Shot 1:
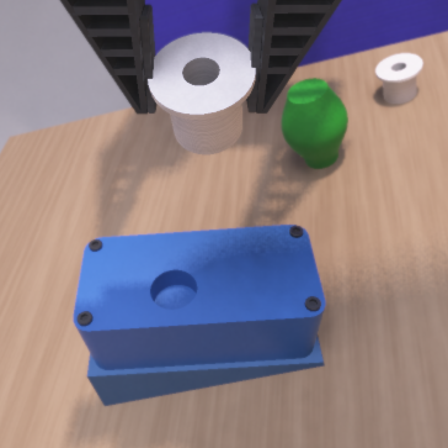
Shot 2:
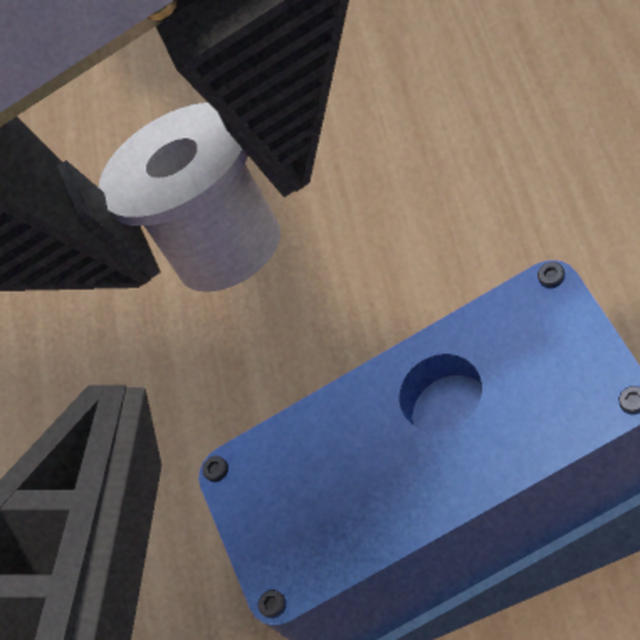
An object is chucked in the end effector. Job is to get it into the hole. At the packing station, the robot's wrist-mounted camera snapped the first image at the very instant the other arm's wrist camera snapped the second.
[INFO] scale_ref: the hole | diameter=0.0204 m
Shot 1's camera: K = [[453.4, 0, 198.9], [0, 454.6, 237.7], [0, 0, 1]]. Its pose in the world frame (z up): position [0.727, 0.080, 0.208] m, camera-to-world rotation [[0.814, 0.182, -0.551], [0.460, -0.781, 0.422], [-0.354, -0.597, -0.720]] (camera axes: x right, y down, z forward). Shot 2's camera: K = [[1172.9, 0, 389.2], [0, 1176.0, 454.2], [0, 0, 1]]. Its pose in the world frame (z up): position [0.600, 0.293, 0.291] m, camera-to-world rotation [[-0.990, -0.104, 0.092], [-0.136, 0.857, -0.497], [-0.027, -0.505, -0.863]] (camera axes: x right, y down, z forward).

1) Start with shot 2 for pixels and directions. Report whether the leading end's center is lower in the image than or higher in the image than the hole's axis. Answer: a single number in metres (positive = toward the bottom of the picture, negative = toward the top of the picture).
+0.0082

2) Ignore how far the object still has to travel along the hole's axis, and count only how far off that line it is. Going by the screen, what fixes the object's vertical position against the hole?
Bring it higher

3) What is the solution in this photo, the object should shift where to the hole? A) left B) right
B

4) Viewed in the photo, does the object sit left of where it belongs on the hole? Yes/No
Yes

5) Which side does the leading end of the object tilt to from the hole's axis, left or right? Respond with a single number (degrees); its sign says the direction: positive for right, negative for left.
+4

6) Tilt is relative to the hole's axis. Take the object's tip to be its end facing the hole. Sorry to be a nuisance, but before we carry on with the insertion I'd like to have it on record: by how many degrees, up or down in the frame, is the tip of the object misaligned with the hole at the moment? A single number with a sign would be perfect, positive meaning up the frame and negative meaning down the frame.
-14°

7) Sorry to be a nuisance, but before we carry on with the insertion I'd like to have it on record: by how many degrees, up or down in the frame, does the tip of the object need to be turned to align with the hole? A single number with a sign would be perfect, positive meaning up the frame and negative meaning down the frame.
+14°
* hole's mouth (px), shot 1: (173, 289)
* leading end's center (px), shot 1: (208, 126)
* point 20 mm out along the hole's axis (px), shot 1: (168, 260)
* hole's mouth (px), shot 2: (440, 392)
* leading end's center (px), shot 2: (229, 249)
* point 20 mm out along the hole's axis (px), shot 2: (417, 354)
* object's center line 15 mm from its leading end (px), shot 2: (189, 185)
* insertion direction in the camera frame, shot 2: [0.29, 0.38, 0.88]
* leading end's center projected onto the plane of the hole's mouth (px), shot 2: (371, 432)
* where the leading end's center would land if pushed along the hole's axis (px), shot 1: (217, 285)

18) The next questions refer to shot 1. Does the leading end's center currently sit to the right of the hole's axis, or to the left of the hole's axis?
right

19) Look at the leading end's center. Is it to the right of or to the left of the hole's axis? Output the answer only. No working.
right
